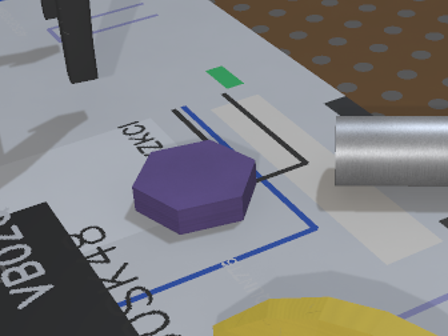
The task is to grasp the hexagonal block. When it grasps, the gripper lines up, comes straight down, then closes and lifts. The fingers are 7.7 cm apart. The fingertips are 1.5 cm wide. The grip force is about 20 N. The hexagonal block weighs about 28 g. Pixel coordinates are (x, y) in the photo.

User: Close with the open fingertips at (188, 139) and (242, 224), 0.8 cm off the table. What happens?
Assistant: It's held firmly, and lifts cleanly.
